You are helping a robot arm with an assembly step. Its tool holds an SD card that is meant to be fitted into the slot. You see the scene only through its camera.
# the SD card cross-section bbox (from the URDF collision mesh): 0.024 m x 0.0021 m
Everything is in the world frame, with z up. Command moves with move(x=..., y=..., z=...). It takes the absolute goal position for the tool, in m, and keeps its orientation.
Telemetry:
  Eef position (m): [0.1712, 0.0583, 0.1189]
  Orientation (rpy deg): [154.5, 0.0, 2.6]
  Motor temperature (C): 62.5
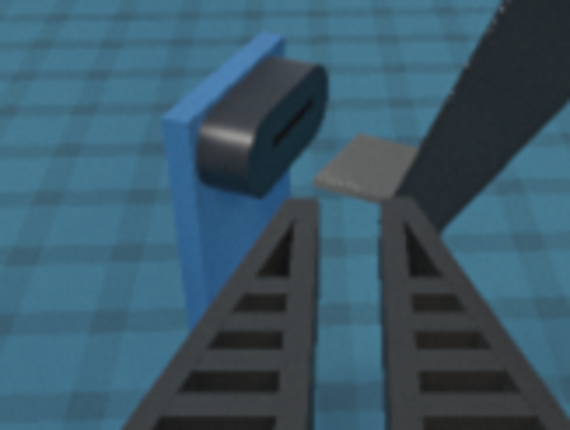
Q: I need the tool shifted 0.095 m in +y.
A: move(x=0.1712, y=0.1533, z=0.1189)
